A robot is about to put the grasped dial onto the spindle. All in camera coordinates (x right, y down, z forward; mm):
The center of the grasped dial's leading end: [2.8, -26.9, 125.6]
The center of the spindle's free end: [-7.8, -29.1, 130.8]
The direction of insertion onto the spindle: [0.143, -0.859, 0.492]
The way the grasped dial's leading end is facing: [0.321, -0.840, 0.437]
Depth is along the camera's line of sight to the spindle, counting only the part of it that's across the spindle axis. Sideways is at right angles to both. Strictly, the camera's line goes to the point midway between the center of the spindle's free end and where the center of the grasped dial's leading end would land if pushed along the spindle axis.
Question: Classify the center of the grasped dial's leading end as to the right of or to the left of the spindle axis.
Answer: right
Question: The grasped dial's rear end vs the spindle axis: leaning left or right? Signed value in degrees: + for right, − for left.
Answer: -10
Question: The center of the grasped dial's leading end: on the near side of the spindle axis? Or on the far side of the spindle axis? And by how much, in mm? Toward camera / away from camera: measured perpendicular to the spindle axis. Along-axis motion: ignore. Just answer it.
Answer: near side, 5.1 mm
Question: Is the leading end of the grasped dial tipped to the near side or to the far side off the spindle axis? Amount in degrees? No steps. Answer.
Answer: near side, 4 deg
